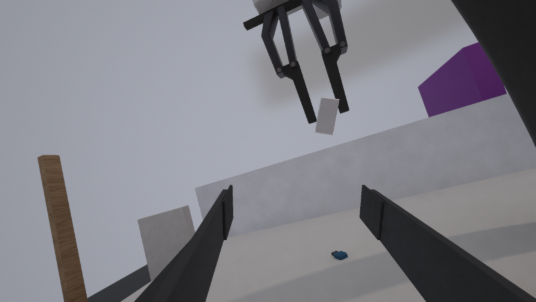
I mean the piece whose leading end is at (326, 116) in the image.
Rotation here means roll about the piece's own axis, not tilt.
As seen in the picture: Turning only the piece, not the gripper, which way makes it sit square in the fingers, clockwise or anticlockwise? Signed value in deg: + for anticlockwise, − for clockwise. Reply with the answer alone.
+27
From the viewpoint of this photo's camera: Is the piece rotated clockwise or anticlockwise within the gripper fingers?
clockwise
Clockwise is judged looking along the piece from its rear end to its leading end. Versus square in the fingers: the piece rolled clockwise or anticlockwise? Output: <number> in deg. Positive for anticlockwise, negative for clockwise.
+27
